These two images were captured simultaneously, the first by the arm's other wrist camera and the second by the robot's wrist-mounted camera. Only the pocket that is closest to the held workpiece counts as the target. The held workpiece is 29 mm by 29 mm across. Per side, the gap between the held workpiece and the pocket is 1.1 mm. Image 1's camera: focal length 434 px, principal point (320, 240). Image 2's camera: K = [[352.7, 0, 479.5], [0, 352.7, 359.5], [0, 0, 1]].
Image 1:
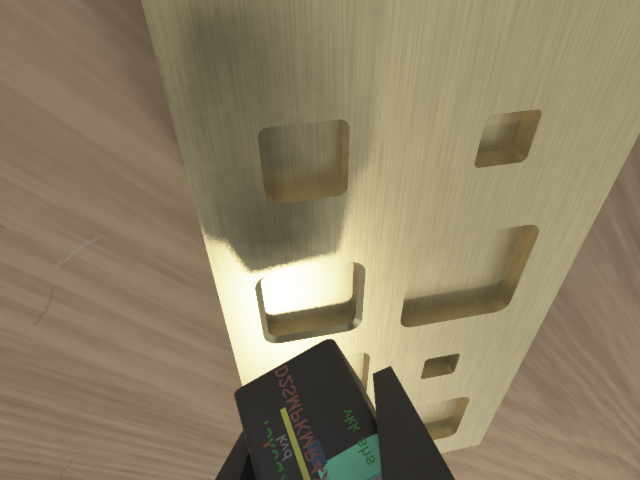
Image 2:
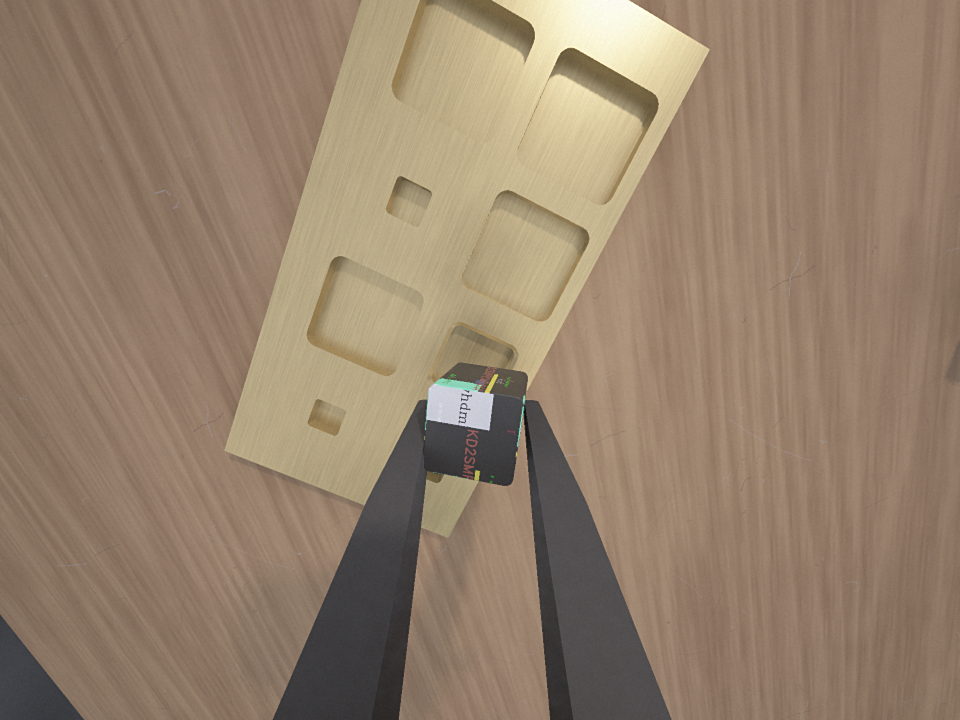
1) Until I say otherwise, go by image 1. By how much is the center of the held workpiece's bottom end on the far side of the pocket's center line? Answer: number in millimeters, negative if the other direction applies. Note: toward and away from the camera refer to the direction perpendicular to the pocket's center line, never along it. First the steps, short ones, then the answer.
Image 1: leading end at (301, 386), pocket at (312, 305)
Image 2: leading end at (487, 402), pocket at (472, 367)
Let g be the gap along the axis, d the offset away from image 1's camera, and s the offset to the right in image 1
s ≈ -8.2 mm
In image 1 it looks 20.4 mm out along the axis: 0.77 g + 0.63 d + 0.02 s = 20.4
In image 2 it looks 13.1 mm out along the axis: 0.29 g - 0.93 d - 0.24 s = 13.1
Solving: g = 29.1 mm, d = -2.9 mm
Answer: -2.9

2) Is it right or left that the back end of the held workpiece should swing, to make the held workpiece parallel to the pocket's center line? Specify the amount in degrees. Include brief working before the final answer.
Leading end at (301, 386)
20 mm back along its center line: (329, 456)
If it were straight, that would be at (315, 460)
The difference has a component of 14.8 px right
At about 4.18 px/mm, that's 14.8 / 4.18 = 3.5 mm
Its back end leans asin(3.5 / 20) = 10° that way, so its leading end points left
Answer: 10 degrees left

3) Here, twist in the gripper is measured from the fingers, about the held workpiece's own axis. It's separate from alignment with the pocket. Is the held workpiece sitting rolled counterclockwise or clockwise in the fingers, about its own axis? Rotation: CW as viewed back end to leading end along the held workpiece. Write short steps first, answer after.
Across its leading end, its midline runs from (255, 412) to (347, 359)
Square in the fingers, that would run from (257, 414) to (345, 357)
So it's rolled about 6° clockwise
Answer: clockwise

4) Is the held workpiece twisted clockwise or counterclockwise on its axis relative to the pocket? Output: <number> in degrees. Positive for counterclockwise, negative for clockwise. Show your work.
Across its leading end, its midline runs from (255, 412) to (347, 359)
Matched to the pocket, that would run from (249, 404) to (349, 368)
So it's rolled about 19° counterclockwise
Answer: +19
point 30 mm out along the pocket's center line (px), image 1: (332, 387)
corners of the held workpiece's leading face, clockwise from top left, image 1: (230, 392), (331, 335), (360, 380), (275, 429)
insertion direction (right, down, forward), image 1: [-0.20, -0.65, 0.74]
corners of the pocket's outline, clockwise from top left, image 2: (455, 323), (517, 351), (488, 408), (428, 382)
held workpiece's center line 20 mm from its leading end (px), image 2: (478, 420)
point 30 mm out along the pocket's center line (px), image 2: (470, 389)
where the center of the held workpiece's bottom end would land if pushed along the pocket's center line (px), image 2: (486, 378)
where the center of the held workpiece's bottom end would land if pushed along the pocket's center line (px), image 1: (286, 305)

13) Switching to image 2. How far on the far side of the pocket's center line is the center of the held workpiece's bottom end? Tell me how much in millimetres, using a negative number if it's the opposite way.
+5.5

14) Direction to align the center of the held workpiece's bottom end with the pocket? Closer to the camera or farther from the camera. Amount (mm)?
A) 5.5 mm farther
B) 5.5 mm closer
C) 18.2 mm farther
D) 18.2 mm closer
B
